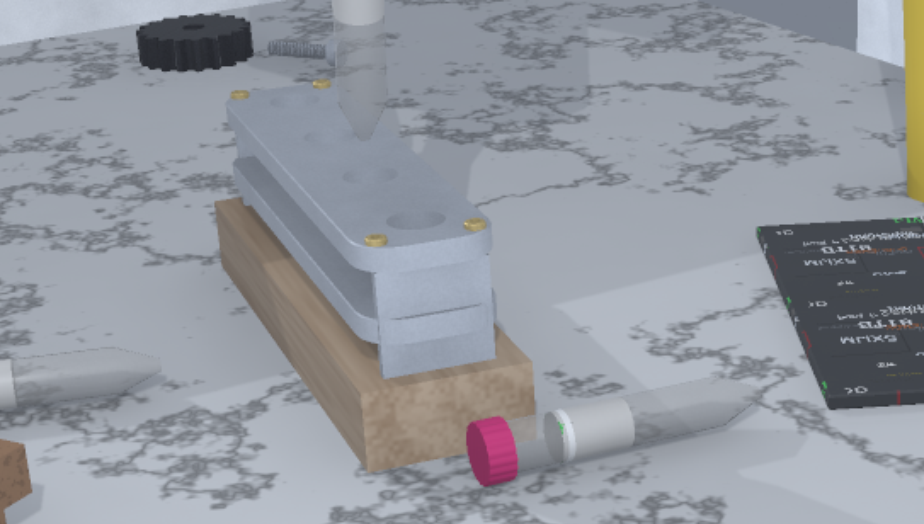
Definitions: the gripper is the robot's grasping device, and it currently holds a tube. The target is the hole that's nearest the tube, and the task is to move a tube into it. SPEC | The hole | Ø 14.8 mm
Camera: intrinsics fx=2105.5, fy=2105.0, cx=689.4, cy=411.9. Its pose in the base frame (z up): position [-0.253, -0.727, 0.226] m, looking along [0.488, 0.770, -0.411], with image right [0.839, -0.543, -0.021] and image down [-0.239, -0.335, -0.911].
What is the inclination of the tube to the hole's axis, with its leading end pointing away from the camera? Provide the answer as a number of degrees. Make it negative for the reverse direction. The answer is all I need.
18
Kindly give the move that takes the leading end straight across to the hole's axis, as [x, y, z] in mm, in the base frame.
[1.1, 0.4, 0.0]
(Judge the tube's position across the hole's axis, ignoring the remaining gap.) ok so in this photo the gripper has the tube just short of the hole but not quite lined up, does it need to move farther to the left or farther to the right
farther to the right
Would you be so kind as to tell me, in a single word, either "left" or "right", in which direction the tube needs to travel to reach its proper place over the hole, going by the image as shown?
right
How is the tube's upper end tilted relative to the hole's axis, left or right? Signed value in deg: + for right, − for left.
2
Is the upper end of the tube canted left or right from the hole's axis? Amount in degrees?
right, 2°
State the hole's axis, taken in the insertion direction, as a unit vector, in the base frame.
[0.00, 0.00, -1.00]
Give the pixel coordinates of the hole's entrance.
(370, 175)
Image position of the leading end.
(364, 137)
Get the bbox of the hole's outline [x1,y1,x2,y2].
[342, 167, 398, 184]
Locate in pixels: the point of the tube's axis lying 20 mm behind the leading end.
(361, 72)
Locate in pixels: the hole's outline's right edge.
(398, 173)
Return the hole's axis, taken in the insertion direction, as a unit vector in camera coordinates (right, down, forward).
[0.02, 0.91, 0.41]
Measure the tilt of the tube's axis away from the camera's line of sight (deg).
56°
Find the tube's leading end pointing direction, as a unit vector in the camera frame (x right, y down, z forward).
[-0.07, 0.75, 0.66]
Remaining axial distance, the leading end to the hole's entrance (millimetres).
10.7 mm
